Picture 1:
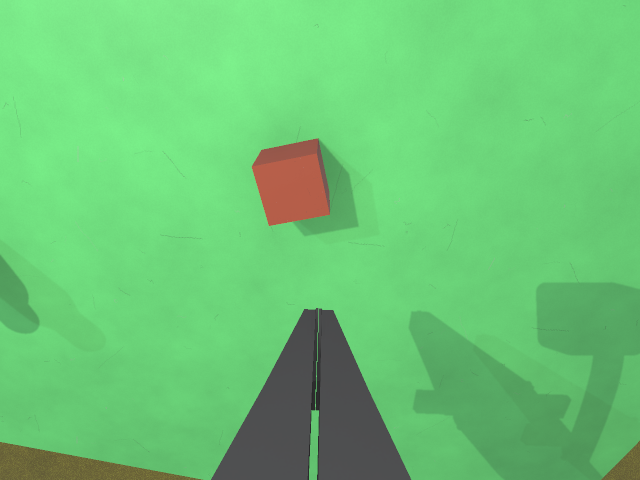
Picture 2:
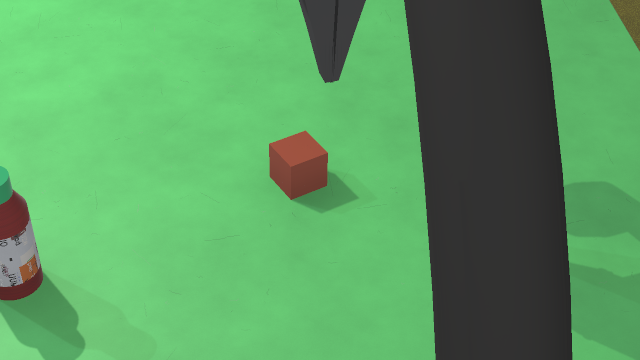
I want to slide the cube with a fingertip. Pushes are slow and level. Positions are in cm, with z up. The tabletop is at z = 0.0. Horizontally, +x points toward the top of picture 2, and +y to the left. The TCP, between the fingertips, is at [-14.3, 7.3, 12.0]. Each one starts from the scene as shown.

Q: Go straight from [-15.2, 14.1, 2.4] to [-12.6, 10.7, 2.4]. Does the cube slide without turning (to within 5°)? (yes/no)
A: no

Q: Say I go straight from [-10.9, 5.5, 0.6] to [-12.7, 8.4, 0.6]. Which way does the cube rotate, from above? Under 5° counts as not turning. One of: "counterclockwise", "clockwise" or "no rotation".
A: clockwise

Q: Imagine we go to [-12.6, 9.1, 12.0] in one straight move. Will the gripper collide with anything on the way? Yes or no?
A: No

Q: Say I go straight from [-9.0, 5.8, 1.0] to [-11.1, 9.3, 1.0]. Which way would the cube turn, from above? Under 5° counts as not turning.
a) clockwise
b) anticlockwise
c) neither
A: b

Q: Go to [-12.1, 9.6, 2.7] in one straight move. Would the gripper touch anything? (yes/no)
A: yes

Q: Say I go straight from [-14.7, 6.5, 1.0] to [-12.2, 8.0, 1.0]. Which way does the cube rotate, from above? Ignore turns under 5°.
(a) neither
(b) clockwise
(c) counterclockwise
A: c
